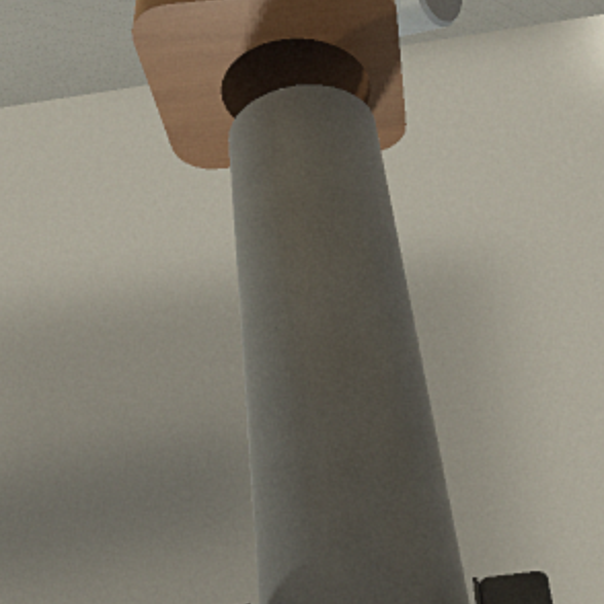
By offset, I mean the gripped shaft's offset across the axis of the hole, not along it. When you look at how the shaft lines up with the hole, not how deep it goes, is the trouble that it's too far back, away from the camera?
Yes
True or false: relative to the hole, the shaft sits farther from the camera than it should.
True
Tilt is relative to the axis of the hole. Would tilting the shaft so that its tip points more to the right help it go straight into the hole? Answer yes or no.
yes
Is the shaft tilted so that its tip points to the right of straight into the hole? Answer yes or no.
no
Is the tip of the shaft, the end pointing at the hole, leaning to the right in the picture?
No
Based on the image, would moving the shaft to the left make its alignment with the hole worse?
No
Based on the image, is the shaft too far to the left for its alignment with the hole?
No
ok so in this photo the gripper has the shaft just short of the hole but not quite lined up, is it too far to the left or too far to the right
too far to the right
